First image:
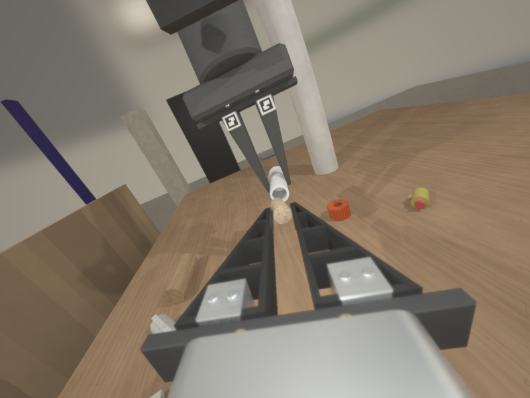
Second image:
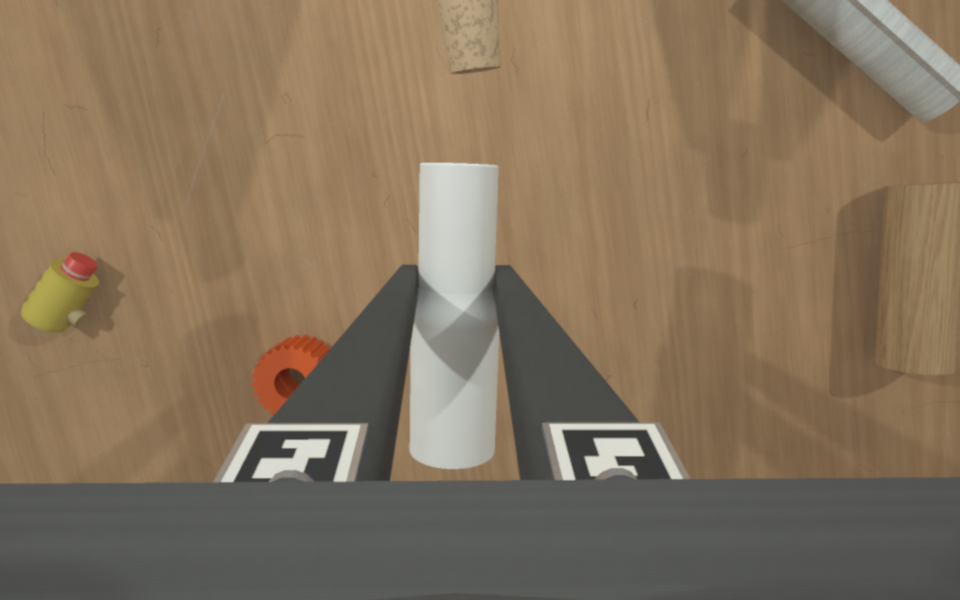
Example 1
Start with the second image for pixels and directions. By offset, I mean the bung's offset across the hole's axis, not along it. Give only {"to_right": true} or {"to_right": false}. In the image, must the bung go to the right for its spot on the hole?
{"to_right": false}
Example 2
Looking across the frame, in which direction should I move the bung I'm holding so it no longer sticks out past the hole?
To the left.
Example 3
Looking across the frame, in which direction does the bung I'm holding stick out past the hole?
To the right.
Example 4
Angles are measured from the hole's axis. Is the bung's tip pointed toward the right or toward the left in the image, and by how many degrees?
Toward the right, 9°
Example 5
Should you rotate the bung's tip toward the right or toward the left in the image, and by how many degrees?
Toward the left, 9°
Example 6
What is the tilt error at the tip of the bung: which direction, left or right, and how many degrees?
Right, 9°
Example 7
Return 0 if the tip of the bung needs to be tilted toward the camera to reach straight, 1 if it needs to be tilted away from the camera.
0
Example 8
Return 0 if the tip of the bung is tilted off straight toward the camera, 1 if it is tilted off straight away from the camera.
1
